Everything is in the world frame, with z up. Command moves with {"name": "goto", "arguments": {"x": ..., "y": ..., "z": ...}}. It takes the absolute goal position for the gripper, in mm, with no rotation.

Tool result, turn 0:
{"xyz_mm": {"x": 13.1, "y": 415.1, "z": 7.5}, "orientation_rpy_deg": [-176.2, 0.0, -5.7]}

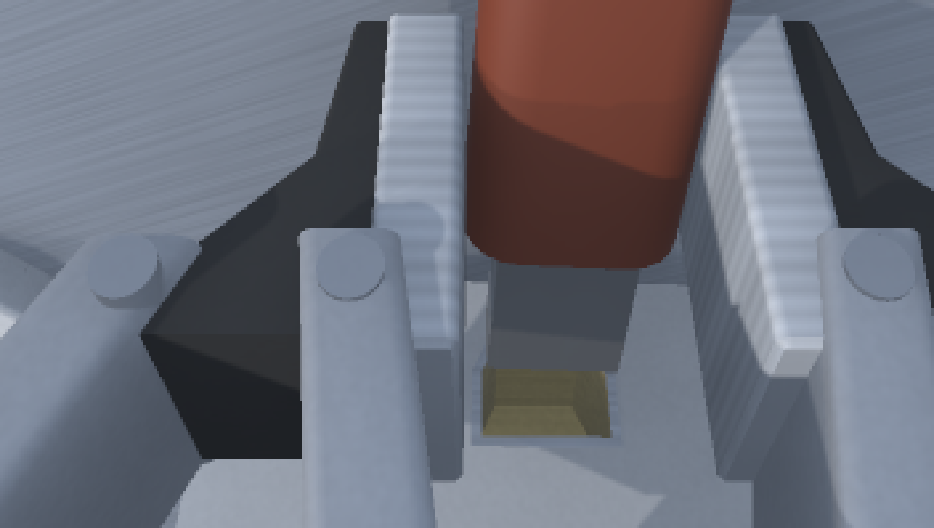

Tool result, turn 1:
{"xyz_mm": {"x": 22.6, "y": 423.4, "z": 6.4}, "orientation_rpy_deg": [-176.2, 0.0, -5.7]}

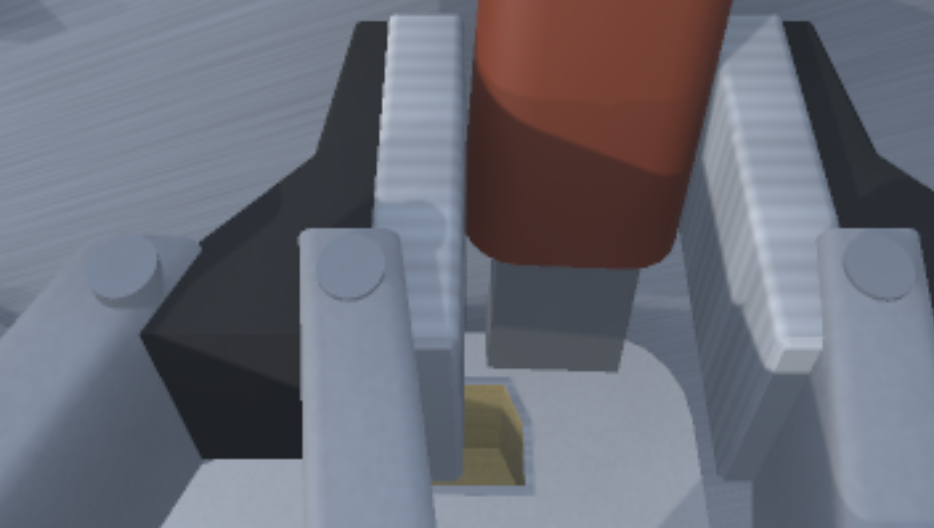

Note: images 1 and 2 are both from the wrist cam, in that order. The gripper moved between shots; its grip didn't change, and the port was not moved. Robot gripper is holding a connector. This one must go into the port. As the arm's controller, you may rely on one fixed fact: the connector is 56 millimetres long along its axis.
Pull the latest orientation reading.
[-176.2, 0.0, -5.7]
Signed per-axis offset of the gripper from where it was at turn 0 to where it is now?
{"x": 9.5, "y": 8.3, "z": -1.1}
